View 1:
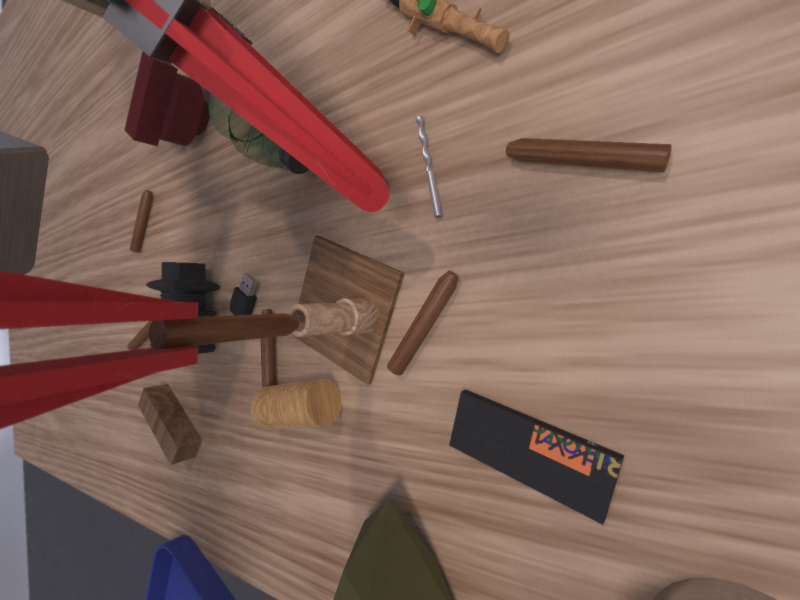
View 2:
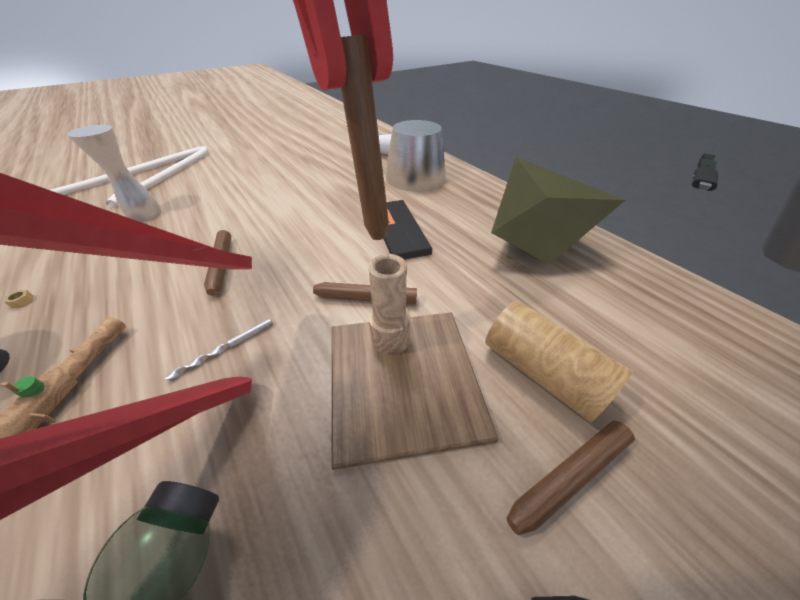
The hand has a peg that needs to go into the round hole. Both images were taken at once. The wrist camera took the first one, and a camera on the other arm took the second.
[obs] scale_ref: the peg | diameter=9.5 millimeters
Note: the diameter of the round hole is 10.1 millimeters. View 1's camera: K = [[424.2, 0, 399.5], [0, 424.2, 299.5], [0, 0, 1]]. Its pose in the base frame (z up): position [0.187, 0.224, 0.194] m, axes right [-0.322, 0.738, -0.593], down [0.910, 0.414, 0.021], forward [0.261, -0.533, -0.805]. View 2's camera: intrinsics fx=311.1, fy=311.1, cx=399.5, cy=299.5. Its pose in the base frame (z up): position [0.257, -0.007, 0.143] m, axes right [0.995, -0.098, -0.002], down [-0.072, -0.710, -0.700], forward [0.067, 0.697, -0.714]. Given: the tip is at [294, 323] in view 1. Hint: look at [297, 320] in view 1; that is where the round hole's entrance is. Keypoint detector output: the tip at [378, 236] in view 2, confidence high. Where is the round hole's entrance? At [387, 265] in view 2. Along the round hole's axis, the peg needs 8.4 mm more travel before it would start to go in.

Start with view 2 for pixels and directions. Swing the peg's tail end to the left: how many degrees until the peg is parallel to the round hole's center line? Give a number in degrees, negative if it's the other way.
-4

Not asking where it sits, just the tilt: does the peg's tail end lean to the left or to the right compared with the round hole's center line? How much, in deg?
left, 4°

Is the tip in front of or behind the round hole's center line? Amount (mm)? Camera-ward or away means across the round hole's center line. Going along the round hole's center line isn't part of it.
behind, 7.4 mm

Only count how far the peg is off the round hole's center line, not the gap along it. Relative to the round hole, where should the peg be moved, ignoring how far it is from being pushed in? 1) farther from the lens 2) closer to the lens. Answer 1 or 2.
2

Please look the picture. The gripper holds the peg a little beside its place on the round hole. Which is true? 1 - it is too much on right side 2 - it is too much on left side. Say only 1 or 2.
2

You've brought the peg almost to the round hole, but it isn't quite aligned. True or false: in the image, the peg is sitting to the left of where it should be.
True

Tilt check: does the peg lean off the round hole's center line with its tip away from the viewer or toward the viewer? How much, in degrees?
toward, 7°

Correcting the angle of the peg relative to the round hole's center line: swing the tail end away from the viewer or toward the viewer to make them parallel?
toward

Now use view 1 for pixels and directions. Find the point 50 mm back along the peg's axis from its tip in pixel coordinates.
[188, 331]

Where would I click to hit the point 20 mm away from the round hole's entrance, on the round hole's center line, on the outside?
[259, 323]

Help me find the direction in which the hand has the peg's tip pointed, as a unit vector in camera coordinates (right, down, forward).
[0.48, 0.00, 0.88]

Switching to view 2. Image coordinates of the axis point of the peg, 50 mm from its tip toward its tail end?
[356, 82]

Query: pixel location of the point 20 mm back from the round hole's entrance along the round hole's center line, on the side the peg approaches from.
[385, 220]

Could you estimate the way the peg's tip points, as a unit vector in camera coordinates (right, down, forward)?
[0.09, 0.77, 0.63]

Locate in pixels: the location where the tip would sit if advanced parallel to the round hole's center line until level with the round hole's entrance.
[379, 254]

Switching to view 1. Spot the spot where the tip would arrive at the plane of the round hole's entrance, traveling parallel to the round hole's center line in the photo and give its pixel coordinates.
[309, 322]

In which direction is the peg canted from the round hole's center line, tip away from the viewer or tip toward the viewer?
away

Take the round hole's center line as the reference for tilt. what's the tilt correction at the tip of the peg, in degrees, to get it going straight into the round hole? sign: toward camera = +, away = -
+8°
